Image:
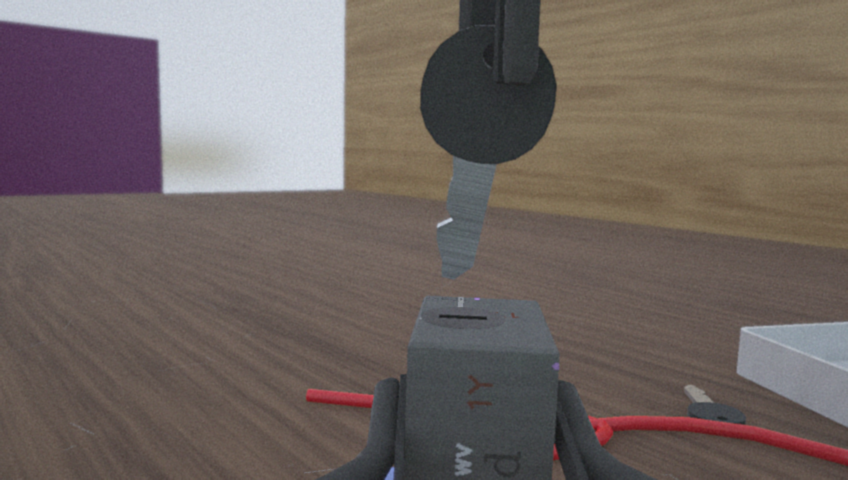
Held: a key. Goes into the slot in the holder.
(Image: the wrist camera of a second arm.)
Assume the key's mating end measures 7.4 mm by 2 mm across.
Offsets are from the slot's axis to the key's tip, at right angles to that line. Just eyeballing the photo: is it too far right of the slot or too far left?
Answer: It's too far left.
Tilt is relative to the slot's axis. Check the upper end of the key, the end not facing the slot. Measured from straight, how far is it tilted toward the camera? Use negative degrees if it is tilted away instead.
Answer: 12.4°
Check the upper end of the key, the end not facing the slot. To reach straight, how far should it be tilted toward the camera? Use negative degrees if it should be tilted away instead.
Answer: -12.4°
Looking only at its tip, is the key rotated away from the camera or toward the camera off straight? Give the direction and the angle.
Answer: Away from the camera, 12.4°
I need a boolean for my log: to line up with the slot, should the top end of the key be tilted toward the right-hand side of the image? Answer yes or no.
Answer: no
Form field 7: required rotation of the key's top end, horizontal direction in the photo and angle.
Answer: Left, 9.5°
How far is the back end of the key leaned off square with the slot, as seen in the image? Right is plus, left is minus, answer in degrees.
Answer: 9.5°
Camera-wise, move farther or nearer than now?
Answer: Nearer
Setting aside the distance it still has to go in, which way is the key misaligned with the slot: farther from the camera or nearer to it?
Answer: Farther
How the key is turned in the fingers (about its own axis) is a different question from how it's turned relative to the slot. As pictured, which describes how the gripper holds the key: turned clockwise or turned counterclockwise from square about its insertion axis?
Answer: It's held turned clockwise from square.
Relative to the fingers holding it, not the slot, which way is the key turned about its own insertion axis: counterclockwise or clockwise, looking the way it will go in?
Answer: Clockwise
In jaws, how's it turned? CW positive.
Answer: +31.2°
